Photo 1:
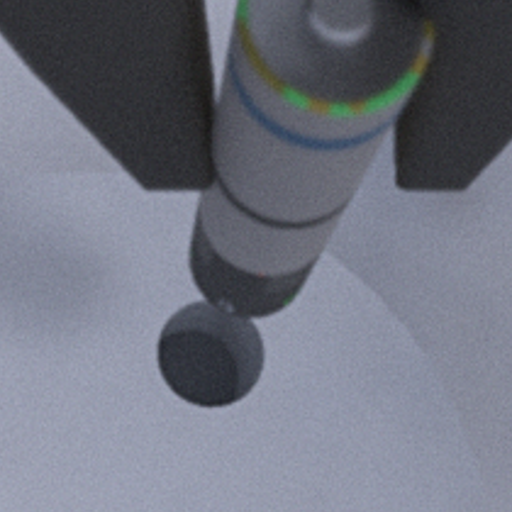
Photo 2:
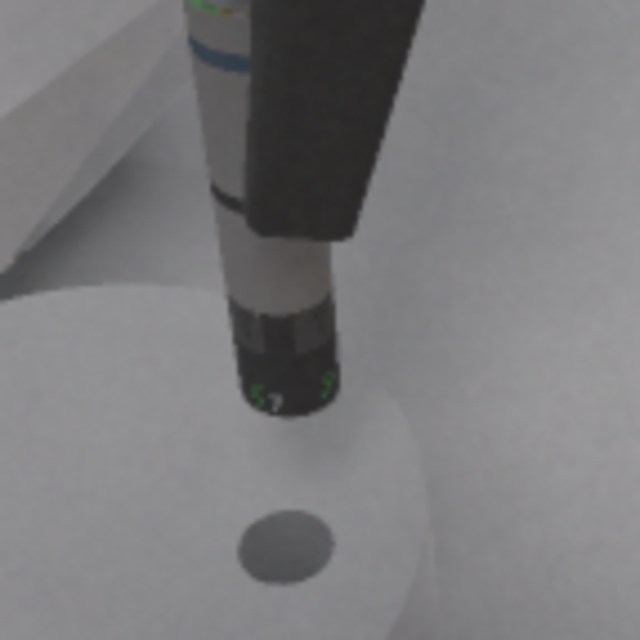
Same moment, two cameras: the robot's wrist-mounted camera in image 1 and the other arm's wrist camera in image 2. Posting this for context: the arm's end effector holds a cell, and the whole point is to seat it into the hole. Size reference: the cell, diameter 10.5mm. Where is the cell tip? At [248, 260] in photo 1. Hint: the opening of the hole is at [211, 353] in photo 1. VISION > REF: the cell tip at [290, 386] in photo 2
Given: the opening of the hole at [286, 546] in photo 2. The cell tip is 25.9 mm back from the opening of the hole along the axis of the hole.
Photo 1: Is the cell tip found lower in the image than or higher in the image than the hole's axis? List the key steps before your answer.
Lower end at [248, 260], hole at [211, 353]
Gap along the axis ≈ 25.9 mm
Pushed straight in, it lands at [214, 310]
Its miss has a component of 43.9 px up in the image
Scale that way ≈ 9.23 px/mm
Offset = 43.9 / 9.23 = 4.8 mm
=> higher

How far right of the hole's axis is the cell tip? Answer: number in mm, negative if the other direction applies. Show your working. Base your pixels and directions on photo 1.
Lower end at [248, 260], hole at [211, 353]
Gap along the axis ≈ 25.9 mm
Pushed straight in, it lands at [214, 310]
Its miss has a component of 3.6 px right
Scale that way ≈ 9.22 px/mm
Offset = 3.6 / 9.22 = 0.4 mm
=> 0.4

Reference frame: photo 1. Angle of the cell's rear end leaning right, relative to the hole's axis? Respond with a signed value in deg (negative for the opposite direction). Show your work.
Lower end at [248, 260]
30 mm back along its center line: [298, 123]
If it were straight, that would be at [315, 163]
The difference has a component of 16.3 px left
At about 15.51 px/mm, that's 16.3 / 15.51 = 1.1 mm
Its rear end leans asin(1.1 / 30) = 2° that way, so its lower end points right
=> -2

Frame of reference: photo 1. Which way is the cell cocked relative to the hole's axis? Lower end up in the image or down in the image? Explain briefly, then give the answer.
Lower end at [248, 260]
30 mm back along its center line: [298, 123]
If it were straight, that would be at [315, 163]
The difference has a component of 40.0 px up in the image
At about 15.71 px/mm, that's 40.0 / 15.71 = 2.5 mm
Its rear end leans asin(2.5 / 30) = 5° that way, so its lower end points down in the image
=> down
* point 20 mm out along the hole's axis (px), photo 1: [235, 325]
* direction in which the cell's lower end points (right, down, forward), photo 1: [-0.15, 0.09, 0.98]
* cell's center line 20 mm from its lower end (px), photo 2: [273, 228]
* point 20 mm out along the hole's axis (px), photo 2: [256, 432]
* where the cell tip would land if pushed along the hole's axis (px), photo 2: [325, 540]
